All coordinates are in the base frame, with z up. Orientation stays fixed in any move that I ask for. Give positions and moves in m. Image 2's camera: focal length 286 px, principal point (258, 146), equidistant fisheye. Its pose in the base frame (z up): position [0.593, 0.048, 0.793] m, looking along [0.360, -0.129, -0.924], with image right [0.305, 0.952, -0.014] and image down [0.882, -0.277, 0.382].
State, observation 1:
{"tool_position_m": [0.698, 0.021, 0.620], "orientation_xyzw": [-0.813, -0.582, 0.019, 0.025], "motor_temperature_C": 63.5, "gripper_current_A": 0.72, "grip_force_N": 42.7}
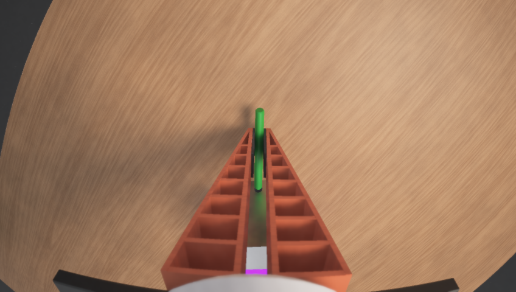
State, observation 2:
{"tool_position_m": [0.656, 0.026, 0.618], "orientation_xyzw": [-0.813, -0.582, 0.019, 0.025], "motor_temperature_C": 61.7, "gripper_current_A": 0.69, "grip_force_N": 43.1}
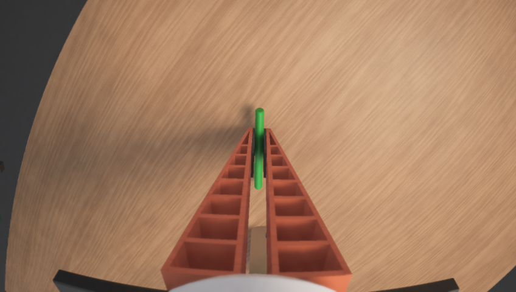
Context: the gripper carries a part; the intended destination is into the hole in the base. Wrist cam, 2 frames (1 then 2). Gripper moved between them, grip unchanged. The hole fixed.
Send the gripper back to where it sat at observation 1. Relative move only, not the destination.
[0.042, -0.005, 0.002]

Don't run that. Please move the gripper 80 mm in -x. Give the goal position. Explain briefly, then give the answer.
Now at [0.656, 0.026, 0.618]
Move by [-0.080, 0.000, 0.000]
x: 0.656 - 0.080 = 0.576
y: 0.026 + 0.000 = 0.026
z: 0.618 + 0.000 = 0.618
Answer: [0.576, 0.026, 0.618]
